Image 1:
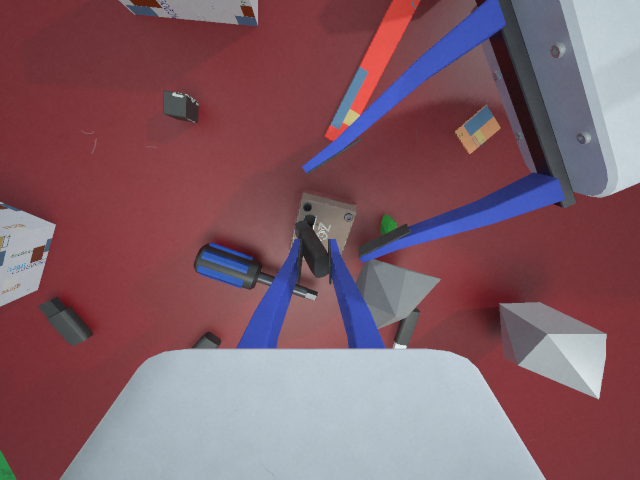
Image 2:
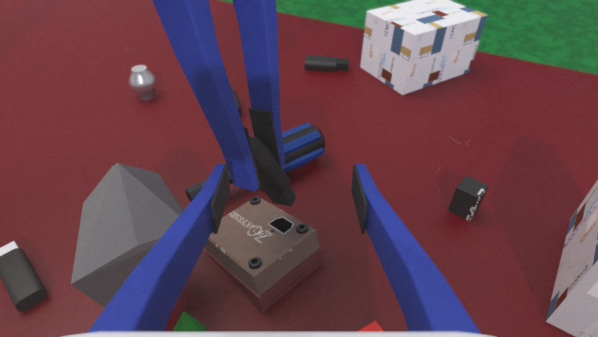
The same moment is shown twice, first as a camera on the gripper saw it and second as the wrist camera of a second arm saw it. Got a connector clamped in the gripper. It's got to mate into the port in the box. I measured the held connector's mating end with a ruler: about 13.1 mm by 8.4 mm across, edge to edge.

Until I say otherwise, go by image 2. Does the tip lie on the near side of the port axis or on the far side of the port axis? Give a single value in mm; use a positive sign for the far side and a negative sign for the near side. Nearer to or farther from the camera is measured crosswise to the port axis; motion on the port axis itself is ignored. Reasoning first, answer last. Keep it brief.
Image 2: tip at (286, 198), port at (281, 224)
Image 1: tip at (300, 228), port at (308, 222)
Let g be the gap along the axis, d the offset away from image 2's camera, and s the offset to the right in image 2
s ≈ 5.4 mm
In image 2 it looks 13.4 mm out along the axis: 0.78 g + 0.62 d - 0.01 s = 13.4
In image 1 it looks -5.9 mm across the axis (right is positive): -0.67 d - 0.75 s = -5.9
Solving: g = 15.1 mm, d = 2.8 mm
Final answer: 2.8
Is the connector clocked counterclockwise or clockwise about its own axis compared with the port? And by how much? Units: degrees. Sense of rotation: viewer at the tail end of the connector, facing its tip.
counterclockwise, 15°
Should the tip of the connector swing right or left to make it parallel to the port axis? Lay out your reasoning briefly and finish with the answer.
Tip at (286, 198)
30 mm back along its center line: (259, 165)
If it were straight, that would be at (276, 153)
The difference has a component of 18.6 px left
At about 1.92 px/mm, that's 18.6 / 1.92 = 9.7 mm
Its tail end leans asin(9.7 / 30) = 19° that way, so its tip points right
Final answer: left
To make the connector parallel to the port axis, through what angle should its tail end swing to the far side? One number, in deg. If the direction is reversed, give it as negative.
11
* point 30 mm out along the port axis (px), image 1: (307, 240)
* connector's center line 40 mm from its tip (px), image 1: (318, 260)
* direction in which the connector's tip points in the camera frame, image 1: [-0.35, -0.55, 0.76]
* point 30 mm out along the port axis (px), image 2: (272, 181)
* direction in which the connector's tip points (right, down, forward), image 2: [0.43, 0.63, 0.64]
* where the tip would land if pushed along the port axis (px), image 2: (290, 219)
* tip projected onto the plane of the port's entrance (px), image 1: (301, 220)
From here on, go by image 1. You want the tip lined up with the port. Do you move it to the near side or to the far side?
far side
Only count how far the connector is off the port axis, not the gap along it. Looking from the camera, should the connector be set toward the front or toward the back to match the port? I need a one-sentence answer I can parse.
It should be set toward the back.
